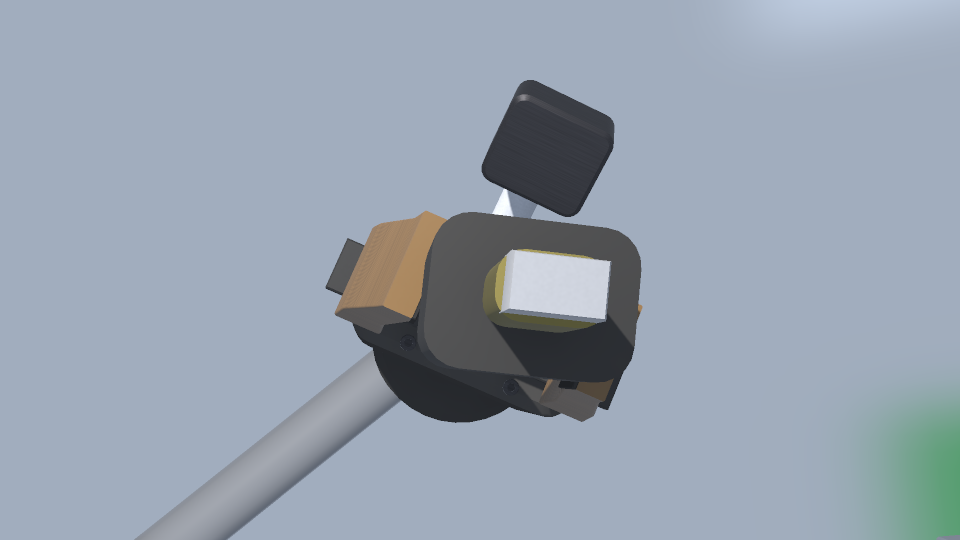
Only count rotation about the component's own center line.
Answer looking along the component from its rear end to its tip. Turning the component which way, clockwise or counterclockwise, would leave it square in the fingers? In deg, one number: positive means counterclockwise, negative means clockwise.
17.2
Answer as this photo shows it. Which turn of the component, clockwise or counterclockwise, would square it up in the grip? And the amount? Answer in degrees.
17.2° clockwise
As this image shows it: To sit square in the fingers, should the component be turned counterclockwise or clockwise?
clockwise
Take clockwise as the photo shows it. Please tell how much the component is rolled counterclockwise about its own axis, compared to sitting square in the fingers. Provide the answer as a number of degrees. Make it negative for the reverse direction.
17.2
